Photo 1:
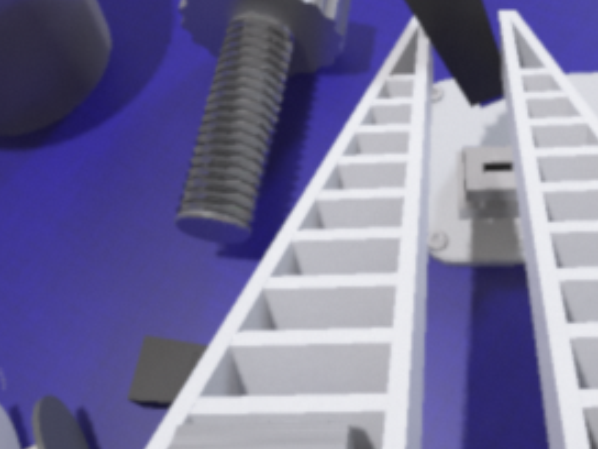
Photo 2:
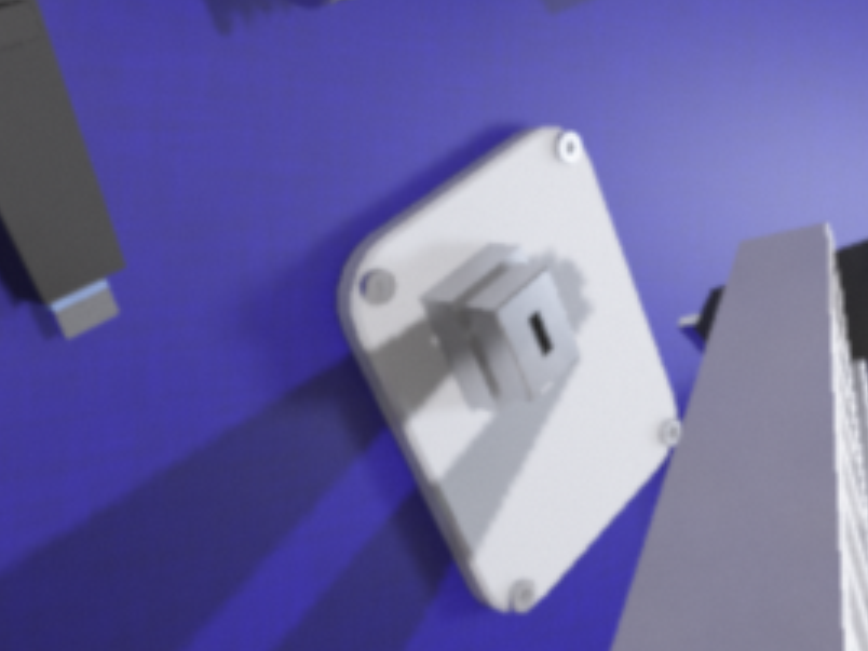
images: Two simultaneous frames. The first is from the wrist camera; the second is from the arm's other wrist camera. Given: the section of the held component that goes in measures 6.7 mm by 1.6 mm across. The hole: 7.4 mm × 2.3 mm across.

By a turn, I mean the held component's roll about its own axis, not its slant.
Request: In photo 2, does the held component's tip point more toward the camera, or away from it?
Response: away
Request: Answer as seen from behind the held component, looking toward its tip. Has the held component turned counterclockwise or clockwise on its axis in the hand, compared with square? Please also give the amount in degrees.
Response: counterclockwise, 14°
